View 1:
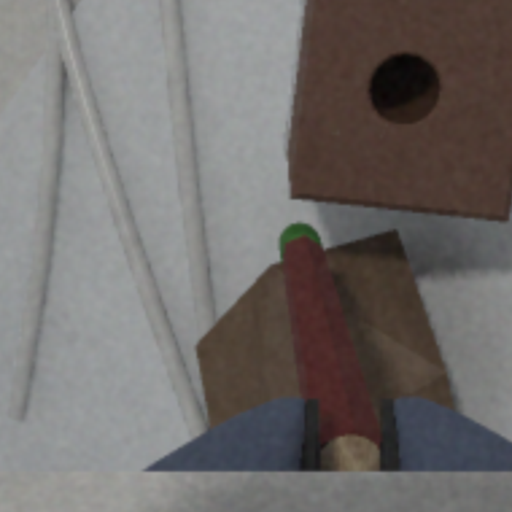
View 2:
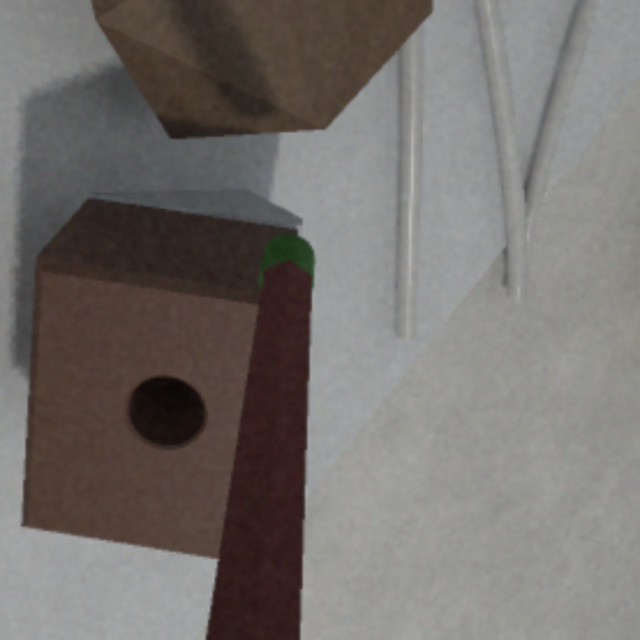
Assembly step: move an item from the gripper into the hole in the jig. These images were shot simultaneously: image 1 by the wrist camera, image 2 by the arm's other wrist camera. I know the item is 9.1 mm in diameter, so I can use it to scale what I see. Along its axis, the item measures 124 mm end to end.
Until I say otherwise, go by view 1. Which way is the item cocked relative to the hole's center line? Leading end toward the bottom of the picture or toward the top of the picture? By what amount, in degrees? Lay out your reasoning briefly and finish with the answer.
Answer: Leading end at (299,242)
50 mm back along its center line: (314,309)
If it were straight, that would be at (307,330)
The difference has a component of 20.4 px toward the top of the picture
At about 5.5 px/mm, that's 20.4 / 5.5 = 3.7 mm
Its rear end leans asin(3.7 / 50) = 4° that way, so its leading end points toward the bottom of the picture
Final answer: down, 4 deg
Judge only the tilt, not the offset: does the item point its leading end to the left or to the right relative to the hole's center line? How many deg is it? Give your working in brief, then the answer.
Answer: Leading end at (299,242)
50 mm back along its center line: (314,309)
If it were straight, that would be at (307,330)
The difference has a component of 7.5 px to the right
At about 5.88 px/mm, that's 7.5 / 5.88 = 1.3 mm
Its rear end leans asin(1.3 / 50) = 1° that way, so its leading end points to the left
Final answer: left, 1 deg
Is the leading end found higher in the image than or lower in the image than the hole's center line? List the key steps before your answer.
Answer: Leading end at (299,242), hole at (405,90)
Gap along the axis ≈ 1.3 mm
Pushed straight in, it lands at (299,240)
Its miss has a component of 148.2 px toward the bottom of the picture
Scale that way ≈ 4.51 px/mm
Offset = 148.2 / 4.51 = 32.9 mm
Final answer: lower
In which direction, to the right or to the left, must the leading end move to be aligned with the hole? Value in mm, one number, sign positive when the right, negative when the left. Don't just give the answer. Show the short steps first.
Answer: Leading end at (299,242), hole at (405,90)
Gap along the axis ≈ 1.3 mm
Pushed straight in, it lands at (299,240)
Its miss has a component of 106.0 px to the left
Scale that way ≈ 4.62 px/mm
Offset = 106.0 / 4.62 = 22.9 mm
Final answer: 22.9
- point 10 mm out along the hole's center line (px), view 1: (411,98)
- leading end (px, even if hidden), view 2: (289,256)
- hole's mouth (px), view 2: (165,413)
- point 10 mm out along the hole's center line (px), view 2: (158,438)
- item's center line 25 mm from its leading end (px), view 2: (282,318)
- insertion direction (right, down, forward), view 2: [0.09, -0.38, 0.92]
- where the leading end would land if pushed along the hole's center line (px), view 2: (289,253)
